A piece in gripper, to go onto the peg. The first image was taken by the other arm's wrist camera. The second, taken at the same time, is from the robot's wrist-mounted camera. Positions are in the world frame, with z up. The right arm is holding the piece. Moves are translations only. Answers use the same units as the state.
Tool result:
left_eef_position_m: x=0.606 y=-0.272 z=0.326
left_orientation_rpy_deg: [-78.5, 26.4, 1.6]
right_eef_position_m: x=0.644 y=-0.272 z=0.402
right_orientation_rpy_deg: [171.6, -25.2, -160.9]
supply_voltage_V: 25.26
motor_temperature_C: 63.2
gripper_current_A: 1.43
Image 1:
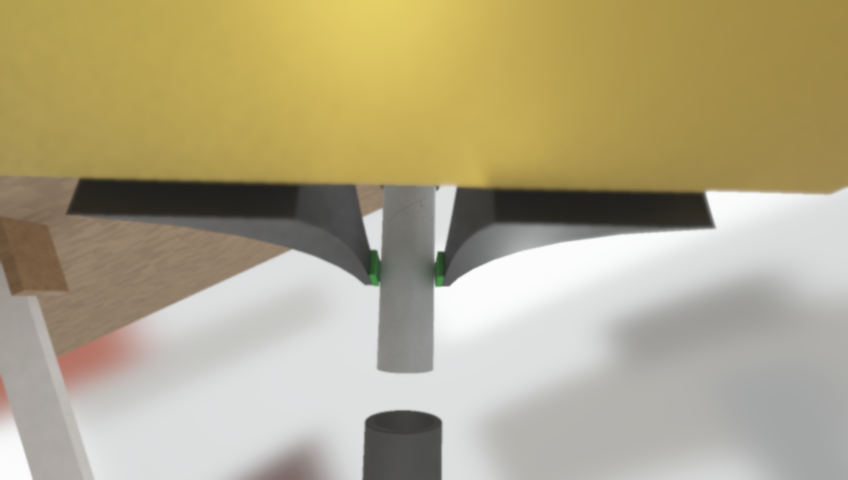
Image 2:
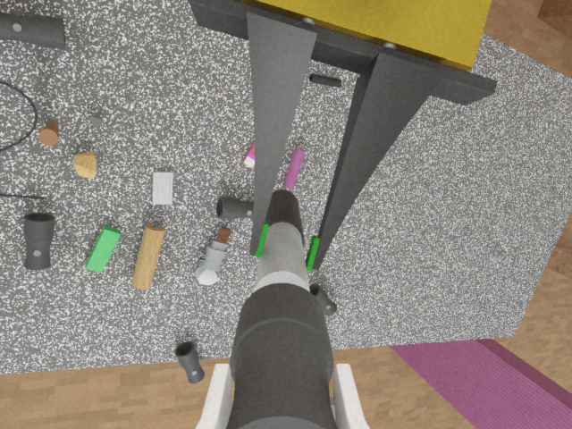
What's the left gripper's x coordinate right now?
0.606
